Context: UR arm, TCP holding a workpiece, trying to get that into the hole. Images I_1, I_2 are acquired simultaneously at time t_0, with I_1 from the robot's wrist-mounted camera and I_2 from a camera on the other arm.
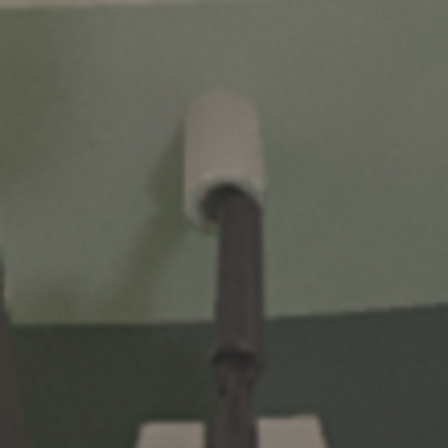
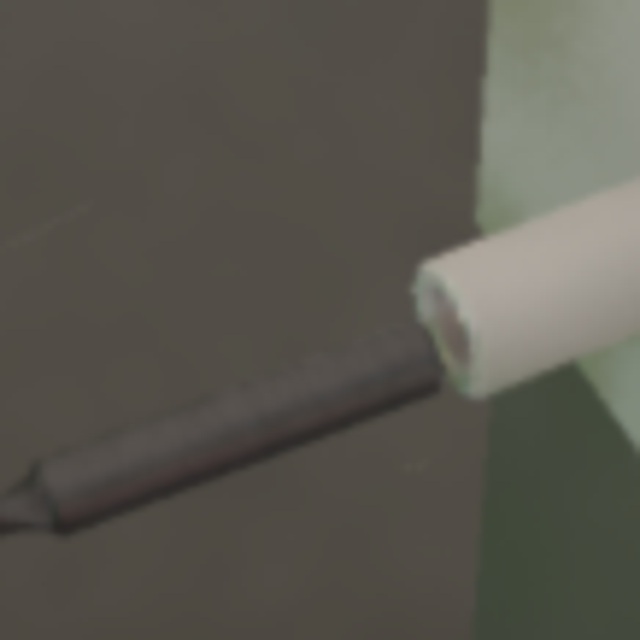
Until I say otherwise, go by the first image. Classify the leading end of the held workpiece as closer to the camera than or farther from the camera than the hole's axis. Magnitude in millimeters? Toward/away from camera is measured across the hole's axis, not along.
0.8 mm closer

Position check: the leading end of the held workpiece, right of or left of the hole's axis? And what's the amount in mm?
1.9 mm right

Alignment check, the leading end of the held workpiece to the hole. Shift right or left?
Left

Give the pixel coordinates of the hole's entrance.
[226, 207]

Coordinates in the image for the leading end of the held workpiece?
[241, 211]

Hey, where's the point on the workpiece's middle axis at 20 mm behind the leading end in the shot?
[239, 305]

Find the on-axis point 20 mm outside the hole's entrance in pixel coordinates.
[231, 296]

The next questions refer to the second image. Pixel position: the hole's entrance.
[447, 332]

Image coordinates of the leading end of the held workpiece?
[431, 354]

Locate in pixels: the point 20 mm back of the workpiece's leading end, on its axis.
[181, 448]

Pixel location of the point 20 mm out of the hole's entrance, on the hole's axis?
[206, 430]

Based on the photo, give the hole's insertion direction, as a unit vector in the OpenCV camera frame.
[0.88, -0.34, 0.35]

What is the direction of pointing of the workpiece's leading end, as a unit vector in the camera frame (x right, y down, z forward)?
[0.90, -0.32, 0.30]

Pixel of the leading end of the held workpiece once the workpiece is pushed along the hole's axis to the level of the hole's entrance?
[459, 342]

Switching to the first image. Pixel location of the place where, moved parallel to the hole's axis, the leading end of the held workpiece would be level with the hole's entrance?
[240, 201]
